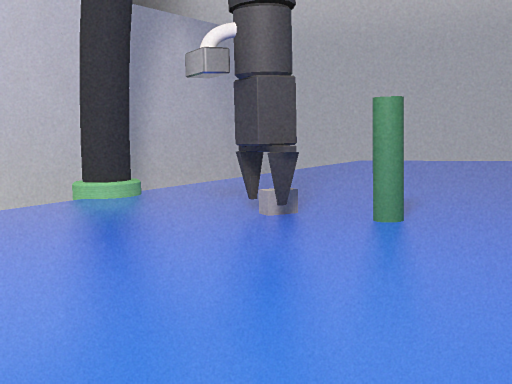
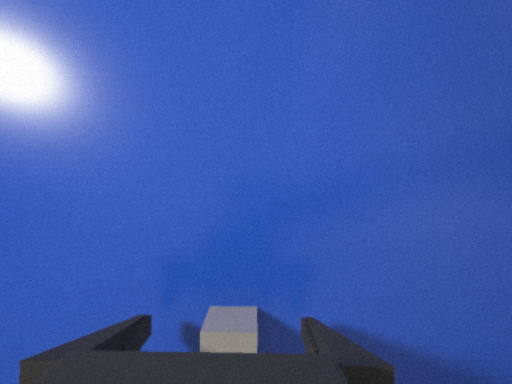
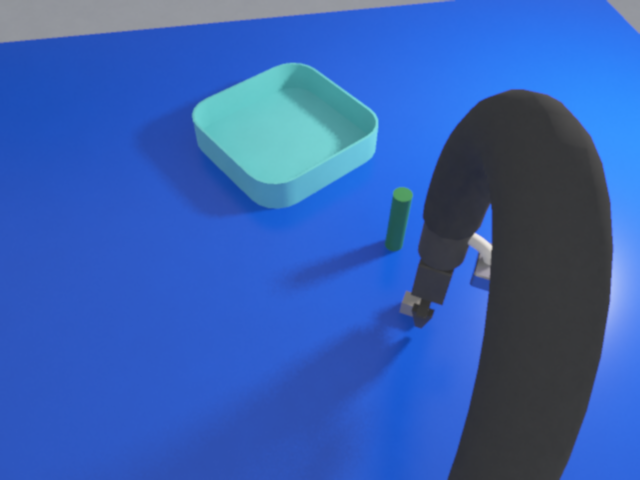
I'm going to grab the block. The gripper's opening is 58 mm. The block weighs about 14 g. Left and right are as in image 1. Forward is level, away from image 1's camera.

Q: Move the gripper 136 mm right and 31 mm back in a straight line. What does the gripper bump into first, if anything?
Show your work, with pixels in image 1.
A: Path of the gripper's tip: [266, 201] to [416, 202]
Height above the table: 12 mm to 12 mm
After 28 mm, a finger hits the block at [284, 187].
Answer: The block
